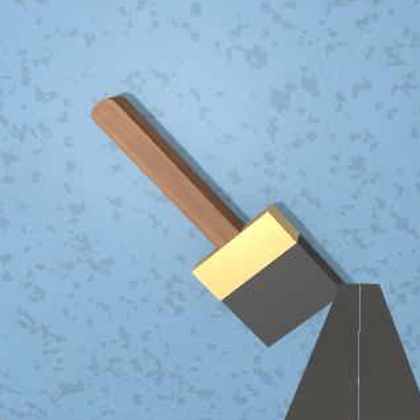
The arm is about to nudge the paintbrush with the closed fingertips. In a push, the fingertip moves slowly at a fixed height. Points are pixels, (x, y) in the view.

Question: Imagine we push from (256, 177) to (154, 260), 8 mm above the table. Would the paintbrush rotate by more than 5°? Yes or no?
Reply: Yes

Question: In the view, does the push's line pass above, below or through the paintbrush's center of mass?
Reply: Above it

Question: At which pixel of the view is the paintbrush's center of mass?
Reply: (237, 242)

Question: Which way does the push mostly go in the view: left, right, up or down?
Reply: left
